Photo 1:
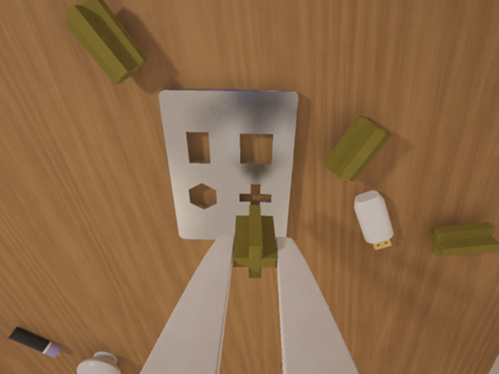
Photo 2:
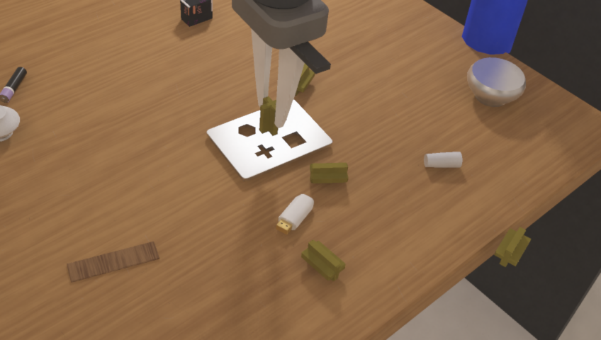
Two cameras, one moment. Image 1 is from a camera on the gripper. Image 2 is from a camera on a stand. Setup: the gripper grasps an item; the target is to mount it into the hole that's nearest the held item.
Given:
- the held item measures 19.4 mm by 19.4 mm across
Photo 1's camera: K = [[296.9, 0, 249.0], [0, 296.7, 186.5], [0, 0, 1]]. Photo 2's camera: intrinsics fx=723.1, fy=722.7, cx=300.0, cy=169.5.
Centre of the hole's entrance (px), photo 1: [255, 198]
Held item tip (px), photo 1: [254, 218]
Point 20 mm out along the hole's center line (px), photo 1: [254, 217]
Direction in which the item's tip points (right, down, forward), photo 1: [0.00, -0.52, 0.85]
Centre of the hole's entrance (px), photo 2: [264, 151]
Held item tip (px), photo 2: [269, 129]
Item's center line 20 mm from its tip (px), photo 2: [270, 113]
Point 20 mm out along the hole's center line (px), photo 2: [265, 135]
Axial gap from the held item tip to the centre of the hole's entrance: 25.8 mm
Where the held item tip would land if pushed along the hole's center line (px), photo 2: [268, 149]
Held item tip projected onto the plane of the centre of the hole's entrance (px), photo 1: [255, 192]
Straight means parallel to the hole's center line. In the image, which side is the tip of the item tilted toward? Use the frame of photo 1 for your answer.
Left
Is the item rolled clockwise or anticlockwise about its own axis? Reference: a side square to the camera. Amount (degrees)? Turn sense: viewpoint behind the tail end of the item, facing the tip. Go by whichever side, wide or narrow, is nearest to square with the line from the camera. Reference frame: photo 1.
2 deg clockwise
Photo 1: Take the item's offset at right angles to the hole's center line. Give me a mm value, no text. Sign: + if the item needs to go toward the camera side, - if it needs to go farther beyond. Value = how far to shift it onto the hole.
-3.7
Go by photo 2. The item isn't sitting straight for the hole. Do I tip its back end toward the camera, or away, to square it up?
Away
